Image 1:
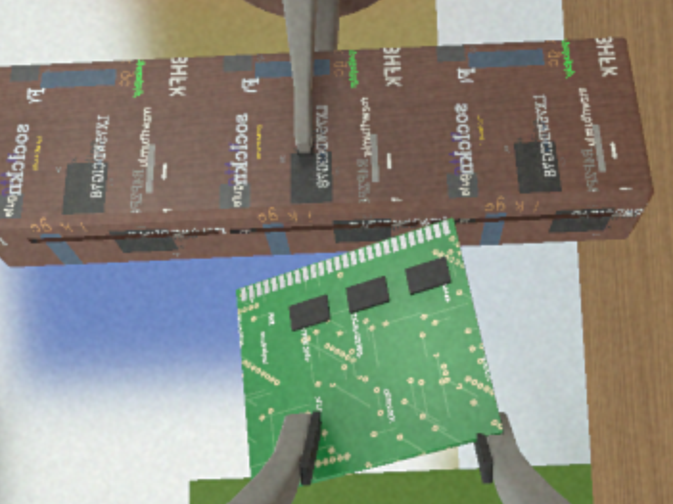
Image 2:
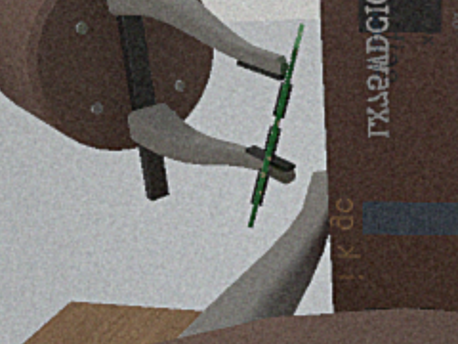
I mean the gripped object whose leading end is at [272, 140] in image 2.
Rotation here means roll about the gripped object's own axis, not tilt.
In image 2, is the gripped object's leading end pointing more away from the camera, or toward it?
Toward

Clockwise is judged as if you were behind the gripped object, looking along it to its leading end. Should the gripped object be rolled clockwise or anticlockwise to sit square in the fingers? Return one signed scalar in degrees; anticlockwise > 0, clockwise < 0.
-17
